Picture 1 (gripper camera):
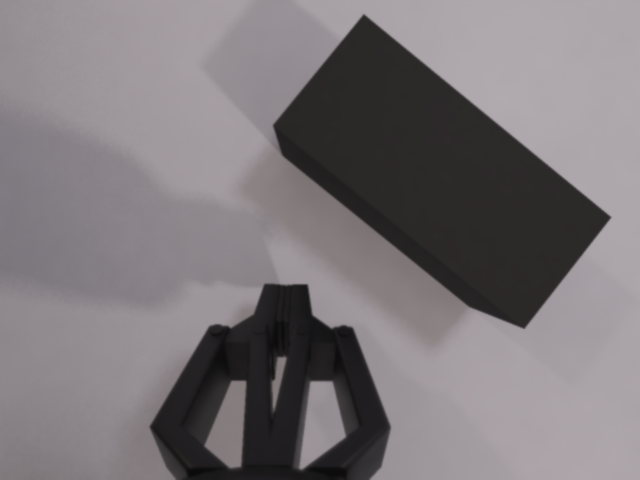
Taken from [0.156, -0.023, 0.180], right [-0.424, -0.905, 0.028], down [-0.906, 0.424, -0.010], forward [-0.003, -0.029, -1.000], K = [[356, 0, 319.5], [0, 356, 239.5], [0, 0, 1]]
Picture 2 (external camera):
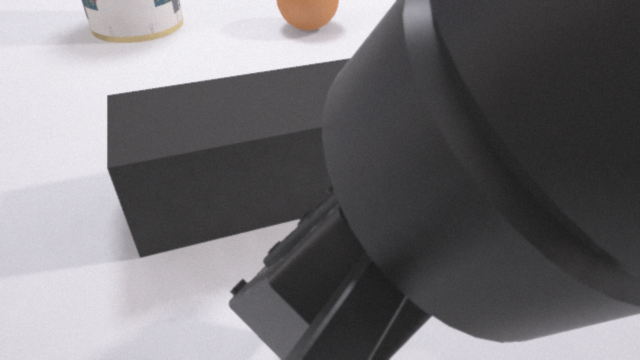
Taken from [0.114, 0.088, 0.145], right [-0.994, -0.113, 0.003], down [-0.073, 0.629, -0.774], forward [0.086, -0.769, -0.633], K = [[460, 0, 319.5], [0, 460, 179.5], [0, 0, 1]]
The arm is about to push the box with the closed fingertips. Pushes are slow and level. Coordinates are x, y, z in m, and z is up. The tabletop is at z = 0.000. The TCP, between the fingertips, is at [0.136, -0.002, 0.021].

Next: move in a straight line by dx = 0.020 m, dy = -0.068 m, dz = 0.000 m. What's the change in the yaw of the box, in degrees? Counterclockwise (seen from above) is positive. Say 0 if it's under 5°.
0
